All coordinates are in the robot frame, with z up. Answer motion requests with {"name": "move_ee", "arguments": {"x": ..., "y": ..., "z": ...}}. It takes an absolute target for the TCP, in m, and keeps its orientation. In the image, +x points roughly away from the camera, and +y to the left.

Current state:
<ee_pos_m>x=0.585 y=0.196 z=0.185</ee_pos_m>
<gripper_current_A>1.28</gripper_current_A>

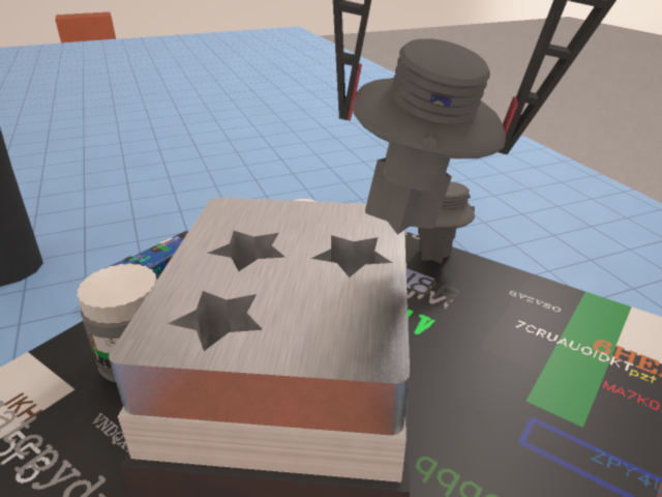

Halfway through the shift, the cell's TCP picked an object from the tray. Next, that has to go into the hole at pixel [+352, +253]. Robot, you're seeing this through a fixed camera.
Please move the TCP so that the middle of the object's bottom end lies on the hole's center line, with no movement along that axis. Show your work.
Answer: Now at x=0.585 y=0.196 z=0.185
Move by x=0.000 y=0.019 z=0.000
x: 0.585 + 0.000 = 0.585
y: 0.196 + 0.019 = 0.215
z: 0.185 + 0.000 = 0.185
=> {"name": "move_ee", "arguments": {"x": 0.585, "y": 0.215, "z": 0.185}}
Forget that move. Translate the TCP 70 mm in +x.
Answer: {"name": "move_ee", "arguments": {"x": 0.655, "y": 0.196, "z": 0.185}}
